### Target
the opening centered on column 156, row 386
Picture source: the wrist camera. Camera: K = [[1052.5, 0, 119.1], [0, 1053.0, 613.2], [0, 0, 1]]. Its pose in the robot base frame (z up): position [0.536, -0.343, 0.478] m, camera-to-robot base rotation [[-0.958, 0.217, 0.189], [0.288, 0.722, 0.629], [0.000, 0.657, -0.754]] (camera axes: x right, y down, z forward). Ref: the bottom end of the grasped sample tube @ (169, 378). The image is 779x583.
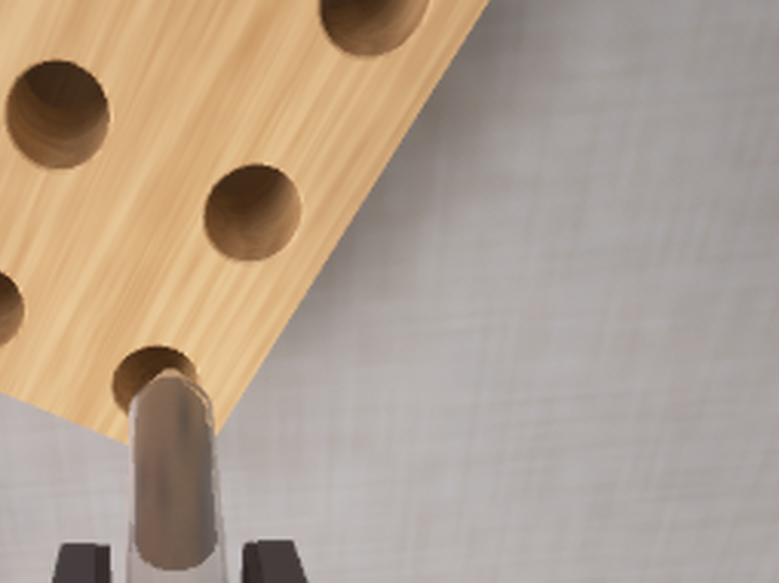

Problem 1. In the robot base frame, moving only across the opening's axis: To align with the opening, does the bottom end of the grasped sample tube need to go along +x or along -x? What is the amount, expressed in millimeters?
+x, 5.9 mm

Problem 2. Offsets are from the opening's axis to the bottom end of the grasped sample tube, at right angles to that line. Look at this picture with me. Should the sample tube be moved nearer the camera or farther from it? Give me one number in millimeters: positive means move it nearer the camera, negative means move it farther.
-17.3 mm

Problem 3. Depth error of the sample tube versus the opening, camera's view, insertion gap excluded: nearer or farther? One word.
nearer

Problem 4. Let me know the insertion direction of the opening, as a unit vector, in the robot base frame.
[0.00, 0.00, -1.00]

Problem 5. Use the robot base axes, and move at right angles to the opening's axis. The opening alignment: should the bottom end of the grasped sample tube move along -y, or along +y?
+y

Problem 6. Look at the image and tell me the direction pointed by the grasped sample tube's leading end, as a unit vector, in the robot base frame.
[-0.02, 0.01, -1.00]

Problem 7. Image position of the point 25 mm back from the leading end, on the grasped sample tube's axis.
(173, 466)

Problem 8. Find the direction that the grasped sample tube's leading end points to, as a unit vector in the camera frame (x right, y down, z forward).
[0.02, -0.66, 0.75]

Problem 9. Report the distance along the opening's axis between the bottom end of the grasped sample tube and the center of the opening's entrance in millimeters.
28.7 mm

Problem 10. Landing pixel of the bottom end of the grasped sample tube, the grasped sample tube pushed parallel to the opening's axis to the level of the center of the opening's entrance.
(164, 298)
